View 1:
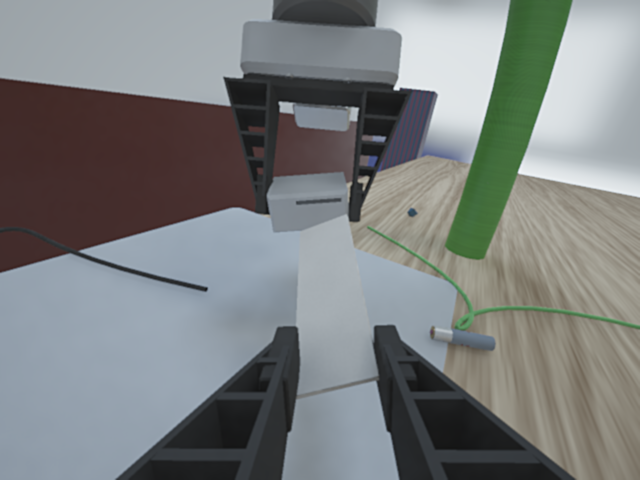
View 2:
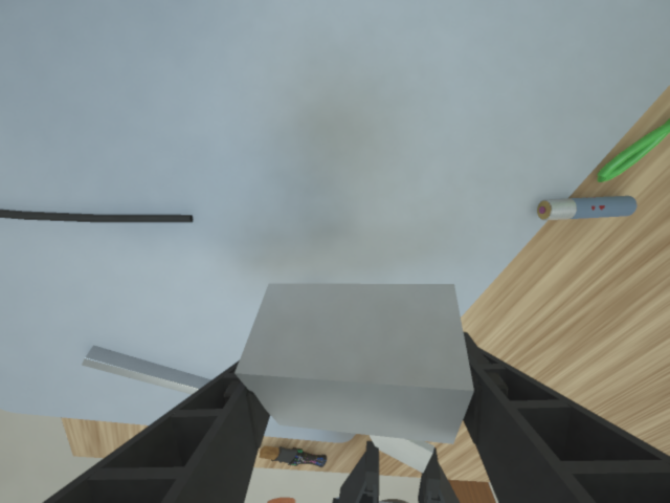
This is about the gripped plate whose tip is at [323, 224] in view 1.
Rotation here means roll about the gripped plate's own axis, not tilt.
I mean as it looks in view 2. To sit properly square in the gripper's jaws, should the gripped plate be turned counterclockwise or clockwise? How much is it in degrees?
Counterclockwise, 20°
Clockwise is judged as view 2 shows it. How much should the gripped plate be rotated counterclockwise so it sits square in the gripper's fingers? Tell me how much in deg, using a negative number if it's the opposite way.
20
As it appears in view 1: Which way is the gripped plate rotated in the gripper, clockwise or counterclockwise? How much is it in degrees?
Counterclockwise, 20°
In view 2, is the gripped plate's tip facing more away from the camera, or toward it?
Toward
